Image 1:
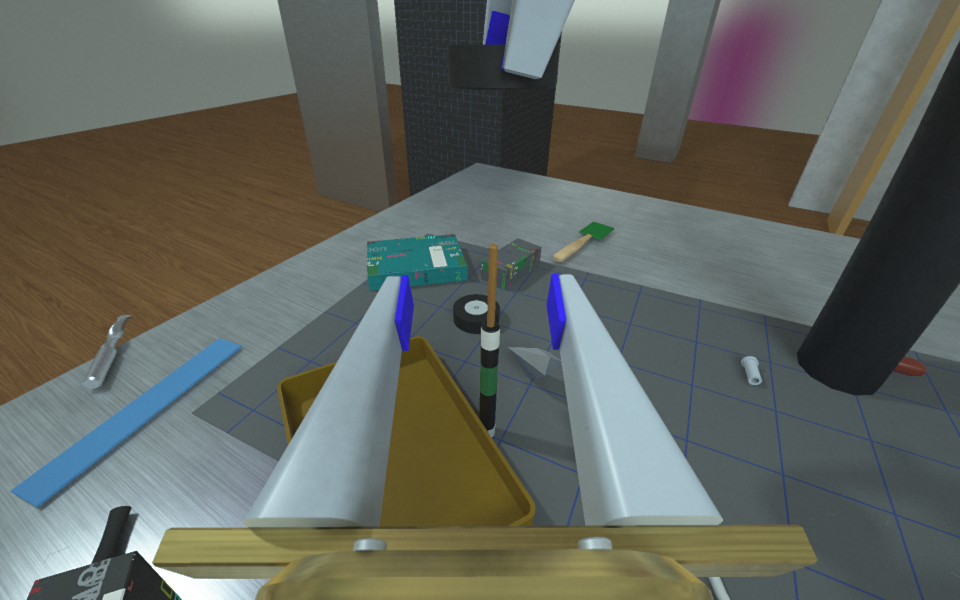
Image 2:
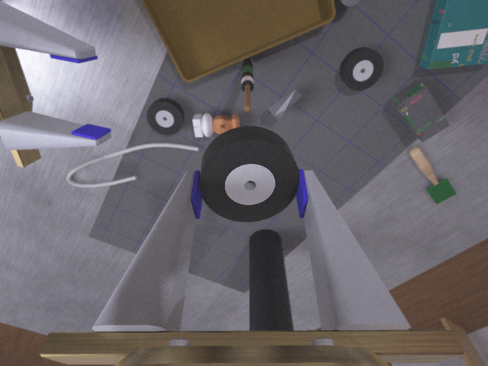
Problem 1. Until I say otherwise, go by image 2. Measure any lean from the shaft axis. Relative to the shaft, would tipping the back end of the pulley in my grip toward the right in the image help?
No
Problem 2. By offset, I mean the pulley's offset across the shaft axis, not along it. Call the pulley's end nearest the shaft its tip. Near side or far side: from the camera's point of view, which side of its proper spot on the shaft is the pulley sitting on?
Far side
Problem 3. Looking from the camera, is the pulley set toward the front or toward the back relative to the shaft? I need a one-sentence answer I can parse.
It is set toward the back.
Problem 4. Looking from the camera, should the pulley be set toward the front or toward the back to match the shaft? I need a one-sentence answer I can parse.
It should be set toward the front.
